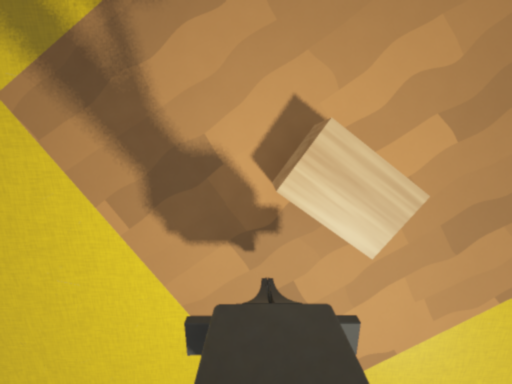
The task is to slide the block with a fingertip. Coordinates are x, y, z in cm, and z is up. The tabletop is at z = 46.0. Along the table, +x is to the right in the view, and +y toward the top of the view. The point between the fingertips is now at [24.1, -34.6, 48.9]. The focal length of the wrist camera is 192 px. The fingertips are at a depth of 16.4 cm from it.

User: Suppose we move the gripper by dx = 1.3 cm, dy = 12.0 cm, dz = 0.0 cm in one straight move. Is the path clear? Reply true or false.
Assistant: false

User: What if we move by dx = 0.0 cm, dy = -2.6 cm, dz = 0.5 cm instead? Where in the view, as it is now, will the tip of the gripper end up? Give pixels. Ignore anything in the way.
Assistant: [267, 312]

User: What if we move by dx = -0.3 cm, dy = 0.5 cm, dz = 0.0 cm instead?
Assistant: [264, 276]

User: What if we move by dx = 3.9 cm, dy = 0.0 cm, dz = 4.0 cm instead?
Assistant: [331, 322]

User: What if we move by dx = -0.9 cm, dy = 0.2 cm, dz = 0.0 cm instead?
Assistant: [256, 279]

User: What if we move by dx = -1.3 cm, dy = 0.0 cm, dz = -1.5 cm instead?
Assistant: [252, 271]

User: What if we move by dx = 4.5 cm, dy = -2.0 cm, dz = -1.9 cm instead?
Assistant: [311, 287]

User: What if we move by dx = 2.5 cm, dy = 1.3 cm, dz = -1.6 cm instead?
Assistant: [293, 257]
